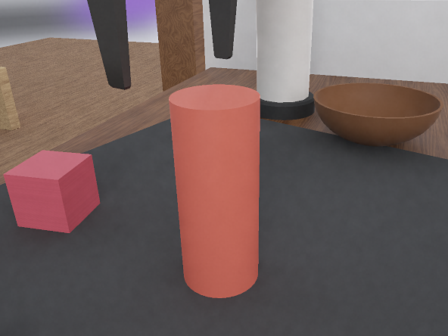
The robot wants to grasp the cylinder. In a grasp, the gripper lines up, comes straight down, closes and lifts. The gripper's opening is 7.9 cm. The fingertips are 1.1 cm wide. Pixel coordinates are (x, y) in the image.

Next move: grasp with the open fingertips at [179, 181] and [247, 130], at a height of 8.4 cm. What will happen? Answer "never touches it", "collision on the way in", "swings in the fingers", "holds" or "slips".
holds
